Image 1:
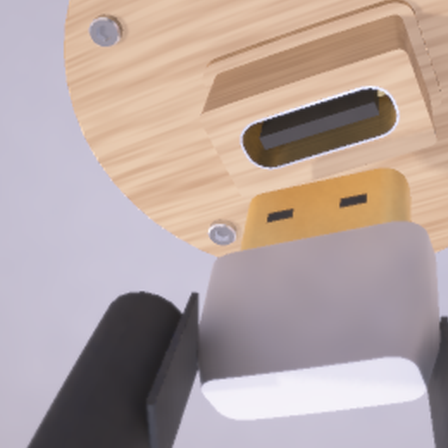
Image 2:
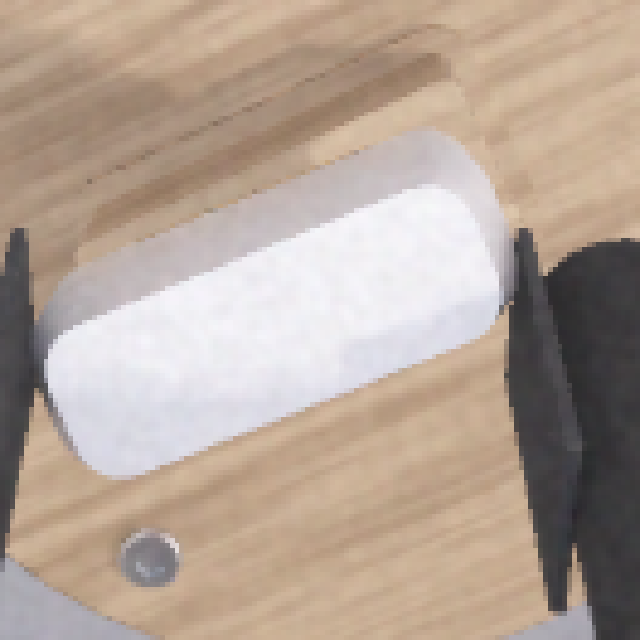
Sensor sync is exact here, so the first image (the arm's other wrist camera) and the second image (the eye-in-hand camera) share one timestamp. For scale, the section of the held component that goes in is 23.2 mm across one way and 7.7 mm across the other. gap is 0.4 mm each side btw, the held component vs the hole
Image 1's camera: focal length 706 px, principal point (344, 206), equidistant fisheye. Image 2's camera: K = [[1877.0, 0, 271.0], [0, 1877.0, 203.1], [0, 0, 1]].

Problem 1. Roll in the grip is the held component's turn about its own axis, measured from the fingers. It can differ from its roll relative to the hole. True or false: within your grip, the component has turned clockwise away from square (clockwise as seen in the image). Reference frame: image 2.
False

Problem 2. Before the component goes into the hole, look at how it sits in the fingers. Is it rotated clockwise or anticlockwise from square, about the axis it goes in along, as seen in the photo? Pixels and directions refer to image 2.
It's rotated anticlockwise from square.

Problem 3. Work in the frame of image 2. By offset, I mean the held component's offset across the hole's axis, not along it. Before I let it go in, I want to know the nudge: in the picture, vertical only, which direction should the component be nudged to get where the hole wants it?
Down

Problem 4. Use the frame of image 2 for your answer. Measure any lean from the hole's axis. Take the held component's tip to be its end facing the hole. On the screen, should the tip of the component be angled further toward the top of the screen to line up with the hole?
Yes

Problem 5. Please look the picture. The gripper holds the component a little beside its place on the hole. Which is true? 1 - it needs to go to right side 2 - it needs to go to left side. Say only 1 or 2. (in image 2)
1

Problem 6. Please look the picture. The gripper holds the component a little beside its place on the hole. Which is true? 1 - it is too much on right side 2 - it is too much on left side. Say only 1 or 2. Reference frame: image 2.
2

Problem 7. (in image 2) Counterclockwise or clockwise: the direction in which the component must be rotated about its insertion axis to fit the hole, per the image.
counterclockwise

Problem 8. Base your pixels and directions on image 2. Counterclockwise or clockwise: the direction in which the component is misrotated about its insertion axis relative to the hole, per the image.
clockwise

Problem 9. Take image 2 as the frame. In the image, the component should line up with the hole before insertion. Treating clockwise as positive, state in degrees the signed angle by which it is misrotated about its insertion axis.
+3°
